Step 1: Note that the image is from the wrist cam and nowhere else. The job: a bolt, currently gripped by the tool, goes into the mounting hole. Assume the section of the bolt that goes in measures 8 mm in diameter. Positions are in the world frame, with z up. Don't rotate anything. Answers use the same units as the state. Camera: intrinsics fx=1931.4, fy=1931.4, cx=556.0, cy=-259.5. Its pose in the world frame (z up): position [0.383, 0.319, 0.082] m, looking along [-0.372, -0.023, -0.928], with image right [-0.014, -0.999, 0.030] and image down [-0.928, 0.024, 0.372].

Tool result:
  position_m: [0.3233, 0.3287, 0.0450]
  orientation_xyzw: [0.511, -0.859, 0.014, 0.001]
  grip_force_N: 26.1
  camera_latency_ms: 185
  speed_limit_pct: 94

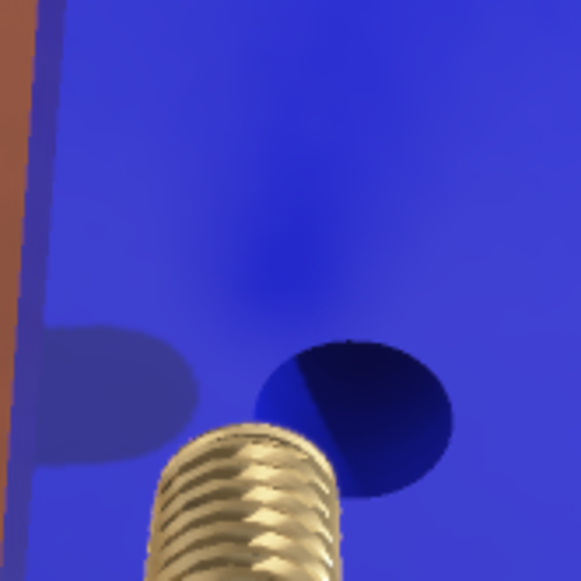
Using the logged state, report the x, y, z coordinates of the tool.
[0.3233, 0.3287, 0.0450]
